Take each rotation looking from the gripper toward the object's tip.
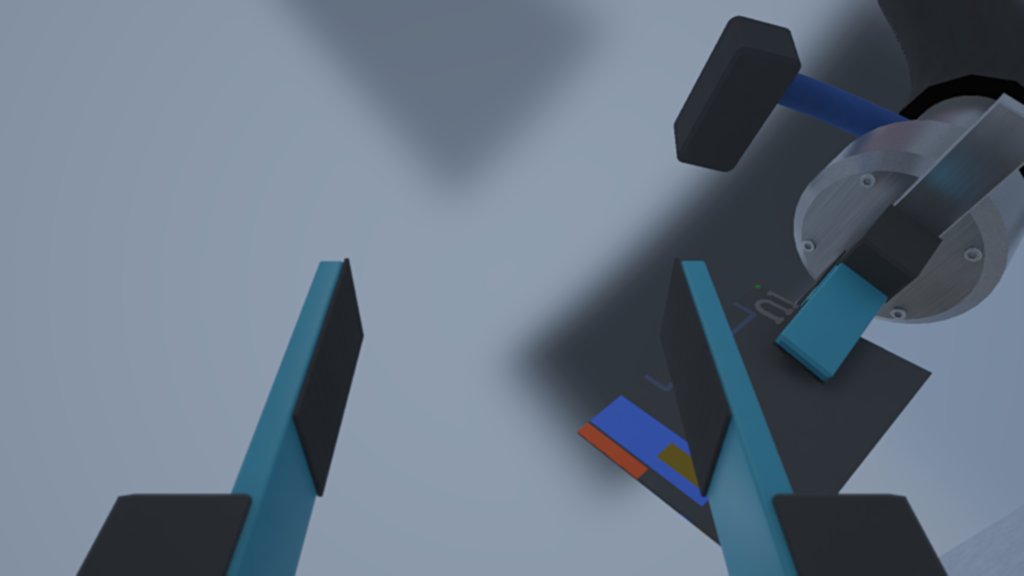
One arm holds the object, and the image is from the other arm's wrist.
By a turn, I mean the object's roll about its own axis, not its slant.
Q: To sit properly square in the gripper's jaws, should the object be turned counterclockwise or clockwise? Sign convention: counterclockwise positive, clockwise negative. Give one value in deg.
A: 20
